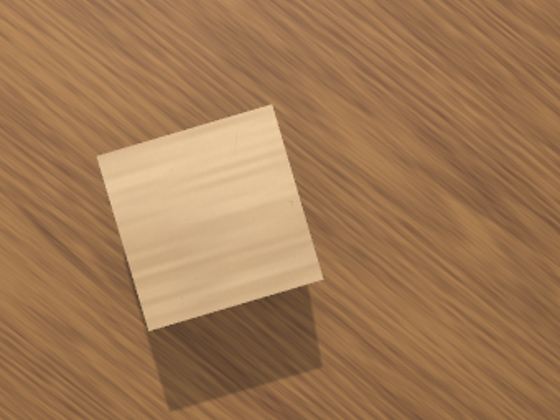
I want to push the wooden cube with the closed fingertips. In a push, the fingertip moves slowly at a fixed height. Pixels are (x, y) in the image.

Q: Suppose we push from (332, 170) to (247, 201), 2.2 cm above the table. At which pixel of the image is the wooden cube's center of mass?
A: (212, 213)

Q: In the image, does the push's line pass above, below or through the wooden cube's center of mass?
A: Through it

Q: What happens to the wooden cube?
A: It slides along with almost no turn.
